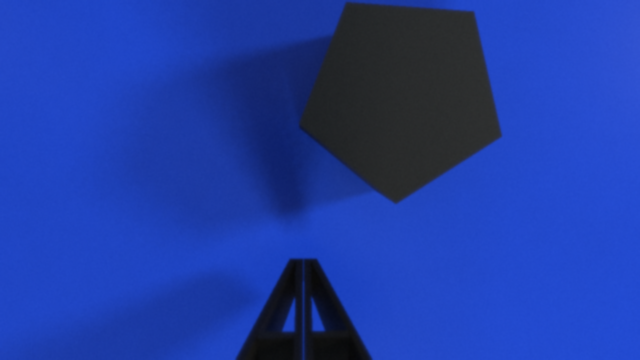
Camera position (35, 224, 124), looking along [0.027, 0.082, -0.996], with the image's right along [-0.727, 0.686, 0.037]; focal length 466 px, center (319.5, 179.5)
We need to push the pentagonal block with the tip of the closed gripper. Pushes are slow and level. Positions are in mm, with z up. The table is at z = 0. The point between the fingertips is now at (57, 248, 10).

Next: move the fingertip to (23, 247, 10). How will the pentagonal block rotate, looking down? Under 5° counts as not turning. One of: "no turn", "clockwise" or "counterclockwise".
counterclockwise

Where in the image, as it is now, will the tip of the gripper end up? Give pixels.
(403, 176)

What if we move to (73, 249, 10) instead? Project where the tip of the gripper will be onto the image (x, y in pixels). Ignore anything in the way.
(262, 320)
